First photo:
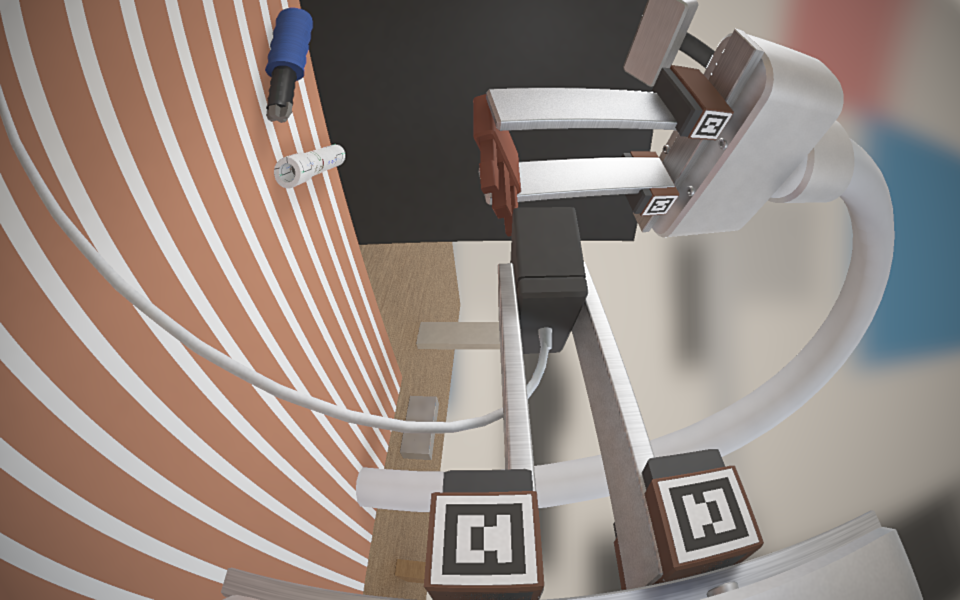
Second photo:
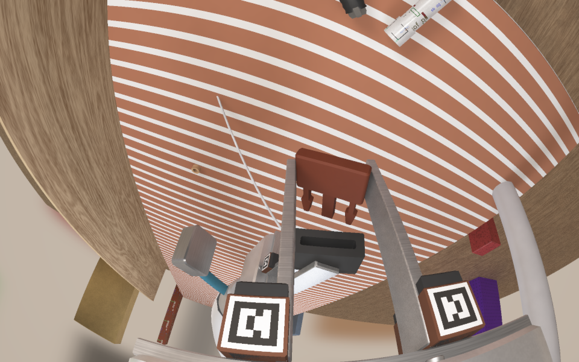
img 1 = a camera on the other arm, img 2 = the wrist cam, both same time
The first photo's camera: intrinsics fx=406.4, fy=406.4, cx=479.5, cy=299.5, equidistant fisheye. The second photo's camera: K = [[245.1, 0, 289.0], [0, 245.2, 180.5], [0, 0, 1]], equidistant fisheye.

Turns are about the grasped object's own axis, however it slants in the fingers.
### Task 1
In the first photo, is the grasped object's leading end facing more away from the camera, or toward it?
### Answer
Toward
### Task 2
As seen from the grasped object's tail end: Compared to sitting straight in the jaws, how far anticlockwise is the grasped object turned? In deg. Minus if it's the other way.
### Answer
-24
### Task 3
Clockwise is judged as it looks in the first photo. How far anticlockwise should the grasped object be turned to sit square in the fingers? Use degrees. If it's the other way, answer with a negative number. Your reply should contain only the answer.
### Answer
-24
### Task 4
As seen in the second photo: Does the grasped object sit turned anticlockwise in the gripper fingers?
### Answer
No
